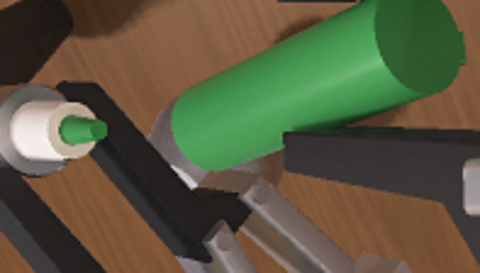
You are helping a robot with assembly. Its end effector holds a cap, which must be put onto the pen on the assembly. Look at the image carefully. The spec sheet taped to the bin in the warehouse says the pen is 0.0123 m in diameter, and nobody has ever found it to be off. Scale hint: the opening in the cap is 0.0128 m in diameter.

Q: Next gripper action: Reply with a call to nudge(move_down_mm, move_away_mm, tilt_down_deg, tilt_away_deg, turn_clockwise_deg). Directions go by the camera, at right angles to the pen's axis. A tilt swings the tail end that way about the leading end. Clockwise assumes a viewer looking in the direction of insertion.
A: nudge(0.3, -13.3, 12, 2, 0)
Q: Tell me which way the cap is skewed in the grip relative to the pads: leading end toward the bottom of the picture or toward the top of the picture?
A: down
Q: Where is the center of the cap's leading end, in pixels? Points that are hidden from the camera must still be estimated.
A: [209, 127]
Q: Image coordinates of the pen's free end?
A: [99, 130]
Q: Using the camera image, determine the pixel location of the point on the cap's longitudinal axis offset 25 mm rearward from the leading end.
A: [288, 94]
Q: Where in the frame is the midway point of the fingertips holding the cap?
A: [320, 65]
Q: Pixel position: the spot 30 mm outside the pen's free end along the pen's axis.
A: [185, 129]
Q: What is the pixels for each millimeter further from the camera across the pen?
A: 4.8
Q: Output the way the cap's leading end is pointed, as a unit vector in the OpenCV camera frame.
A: [-0.58, 0.19, 0.79]
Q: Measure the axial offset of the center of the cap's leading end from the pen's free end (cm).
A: 1.75
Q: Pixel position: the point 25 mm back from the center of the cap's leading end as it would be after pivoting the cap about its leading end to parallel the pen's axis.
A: [294, 126]
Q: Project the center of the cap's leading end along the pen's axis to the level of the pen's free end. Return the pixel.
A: [159, 127]
